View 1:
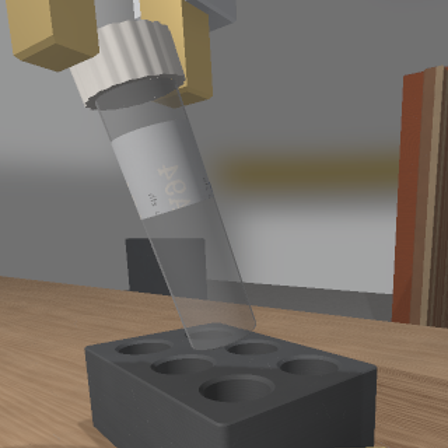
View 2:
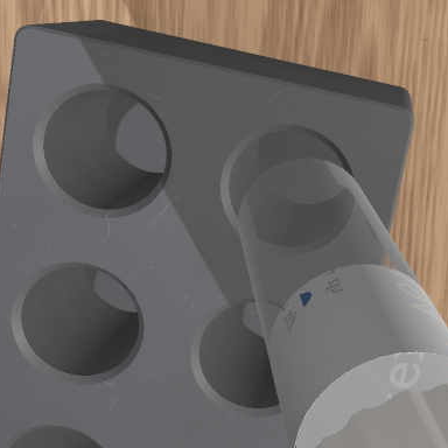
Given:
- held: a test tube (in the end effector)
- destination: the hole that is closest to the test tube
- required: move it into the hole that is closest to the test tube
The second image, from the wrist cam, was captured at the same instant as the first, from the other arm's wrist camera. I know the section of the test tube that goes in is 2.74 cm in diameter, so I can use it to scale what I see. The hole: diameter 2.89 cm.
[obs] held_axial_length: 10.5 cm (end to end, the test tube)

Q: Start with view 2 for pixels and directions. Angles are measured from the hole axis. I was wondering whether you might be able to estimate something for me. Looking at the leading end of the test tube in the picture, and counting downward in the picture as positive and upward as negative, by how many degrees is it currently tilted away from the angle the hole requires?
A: -9°

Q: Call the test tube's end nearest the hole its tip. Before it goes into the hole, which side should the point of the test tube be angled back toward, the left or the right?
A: It should be angled back toward the right.

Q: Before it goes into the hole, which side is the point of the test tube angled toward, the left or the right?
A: It's angled toward the left.

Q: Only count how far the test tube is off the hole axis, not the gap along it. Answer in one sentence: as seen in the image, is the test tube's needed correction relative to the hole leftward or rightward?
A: Its needed correction is leftward.
